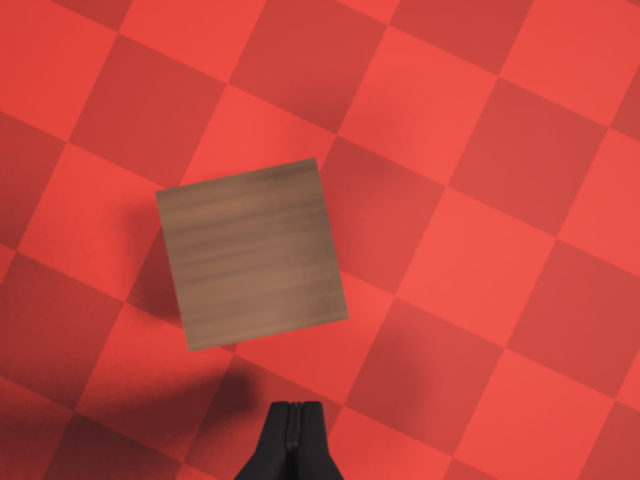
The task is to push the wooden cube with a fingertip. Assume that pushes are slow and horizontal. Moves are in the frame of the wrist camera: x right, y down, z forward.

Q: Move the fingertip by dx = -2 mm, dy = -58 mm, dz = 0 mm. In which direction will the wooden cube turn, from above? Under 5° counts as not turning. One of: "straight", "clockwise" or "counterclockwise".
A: counterclockwise

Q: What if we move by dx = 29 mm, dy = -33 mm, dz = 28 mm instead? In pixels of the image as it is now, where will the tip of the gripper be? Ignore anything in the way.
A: (366, 319)

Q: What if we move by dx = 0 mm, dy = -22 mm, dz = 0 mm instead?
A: (297, 367)
